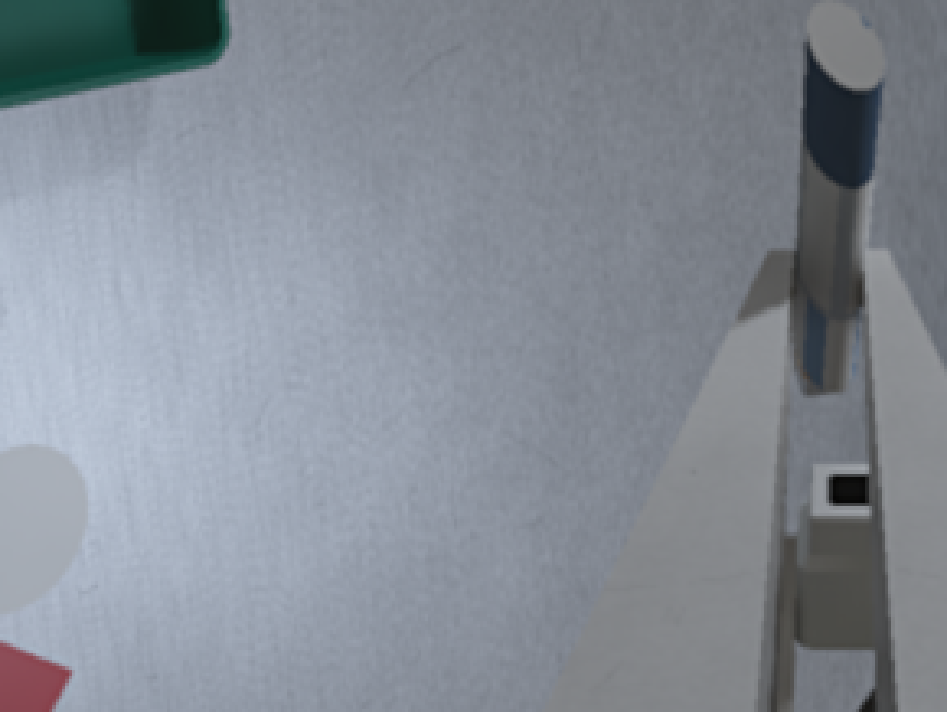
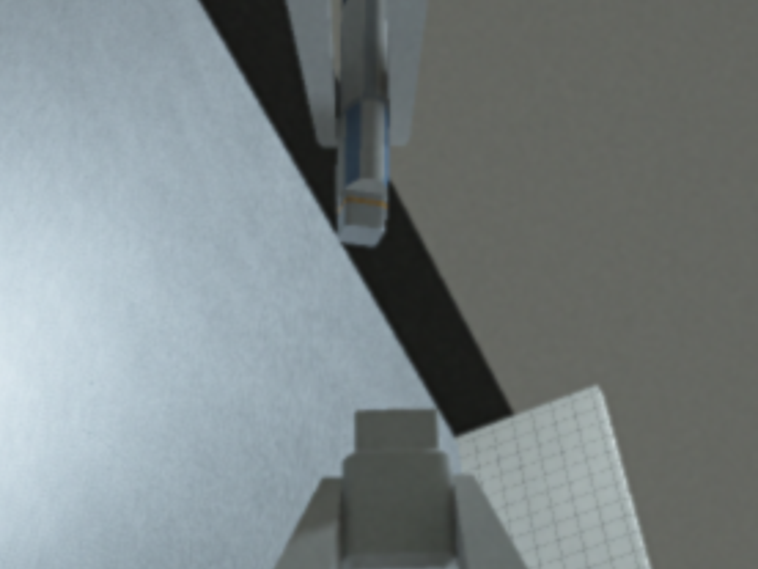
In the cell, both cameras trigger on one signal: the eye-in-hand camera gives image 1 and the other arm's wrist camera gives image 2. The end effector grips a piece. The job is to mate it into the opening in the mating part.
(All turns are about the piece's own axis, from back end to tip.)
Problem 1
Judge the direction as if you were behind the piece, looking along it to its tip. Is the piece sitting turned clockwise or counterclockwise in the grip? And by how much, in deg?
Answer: 15 deg counterclockwise
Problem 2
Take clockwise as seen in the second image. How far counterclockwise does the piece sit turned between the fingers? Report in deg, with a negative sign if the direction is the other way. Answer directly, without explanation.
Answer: -15
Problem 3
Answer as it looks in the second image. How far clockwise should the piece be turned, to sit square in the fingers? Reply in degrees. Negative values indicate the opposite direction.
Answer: -15
